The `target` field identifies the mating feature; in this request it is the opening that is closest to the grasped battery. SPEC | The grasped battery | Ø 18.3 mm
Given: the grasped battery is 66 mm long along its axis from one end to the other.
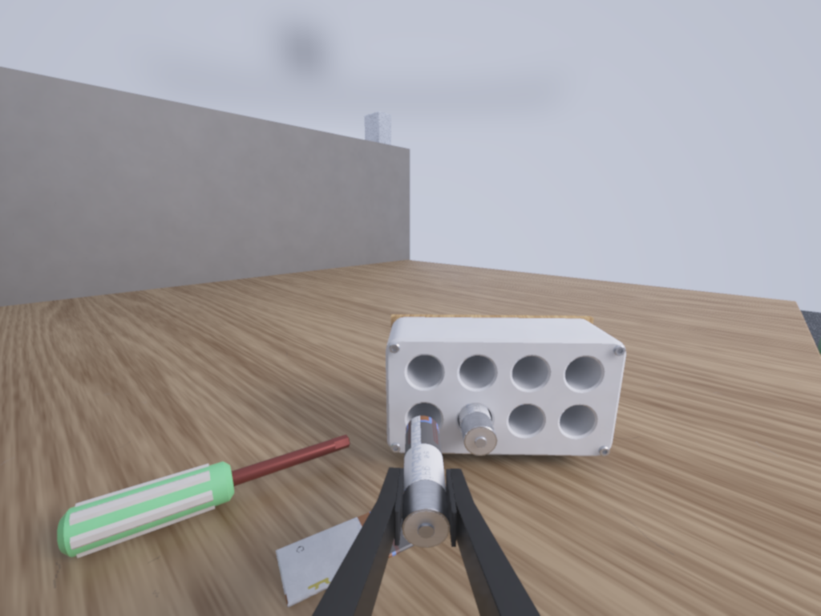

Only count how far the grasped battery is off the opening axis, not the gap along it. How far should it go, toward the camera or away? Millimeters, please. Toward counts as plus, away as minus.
-4.5 mm
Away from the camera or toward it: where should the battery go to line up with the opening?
Away from it
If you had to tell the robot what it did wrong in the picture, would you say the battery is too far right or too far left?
I'd say it's too far left.
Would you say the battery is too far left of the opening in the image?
Yes
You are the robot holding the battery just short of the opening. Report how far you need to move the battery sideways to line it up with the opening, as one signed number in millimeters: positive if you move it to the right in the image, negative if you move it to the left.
+1.1 mm
